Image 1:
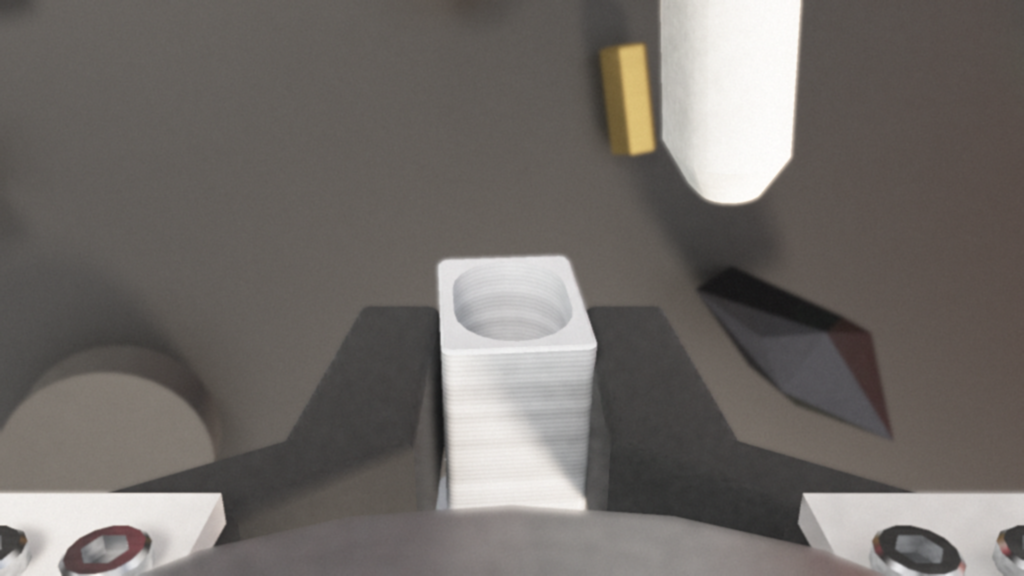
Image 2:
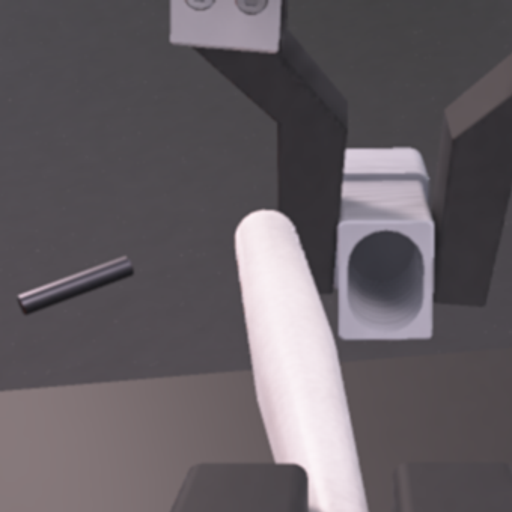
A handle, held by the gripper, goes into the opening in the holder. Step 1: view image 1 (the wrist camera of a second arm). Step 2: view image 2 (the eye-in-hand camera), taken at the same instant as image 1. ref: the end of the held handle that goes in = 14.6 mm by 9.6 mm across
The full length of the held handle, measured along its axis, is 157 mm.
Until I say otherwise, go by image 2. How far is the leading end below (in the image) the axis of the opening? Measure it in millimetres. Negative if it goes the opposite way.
-9.7
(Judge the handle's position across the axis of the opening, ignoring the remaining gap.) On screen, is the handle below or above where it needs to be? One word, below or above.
above
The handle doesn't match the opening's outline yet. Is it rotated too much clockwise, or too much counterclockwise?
It's rotated too much counterclockwise.
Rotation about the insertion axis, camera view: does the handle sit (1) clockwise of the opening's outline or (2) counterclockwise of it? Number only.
2
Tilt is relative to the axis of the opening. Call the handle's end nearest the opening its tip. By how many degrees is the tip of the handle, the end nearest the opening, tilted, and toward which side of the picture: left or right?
7° to the left
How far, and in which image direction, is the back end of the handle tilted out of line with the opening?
7° to the right
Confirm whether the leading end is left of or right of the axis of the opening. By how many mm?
left, 19.5 mm
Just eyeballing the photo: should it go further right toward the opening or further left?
It should go further right.
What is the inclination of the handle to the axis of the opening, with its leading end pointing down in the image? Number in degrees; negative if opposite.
0
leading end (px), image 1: [723, 184]
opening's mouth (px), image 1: [511, 298]
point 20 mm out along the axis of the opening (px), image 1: [513, 129]
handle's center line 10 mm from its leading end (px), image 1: [725, 81]
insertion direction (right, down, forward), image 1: [-0.01, 0.88, 0.48]
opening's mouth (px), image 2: [385, 282]
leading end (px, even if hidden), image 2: [266, 250]
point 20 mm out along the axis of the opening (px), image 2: [389, 315]
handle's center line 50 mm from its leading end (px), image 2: [290, 347]
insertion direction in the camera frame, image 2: [0.02, -0.38, 0.93]
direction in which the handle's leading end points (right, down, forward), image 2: [-0.10, -0.37, 0.92]
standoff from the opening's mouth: 17.4 mm
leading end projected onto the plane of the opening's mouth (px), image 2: [272, 226]
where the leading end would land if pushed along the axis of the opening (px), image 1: [701, 337]
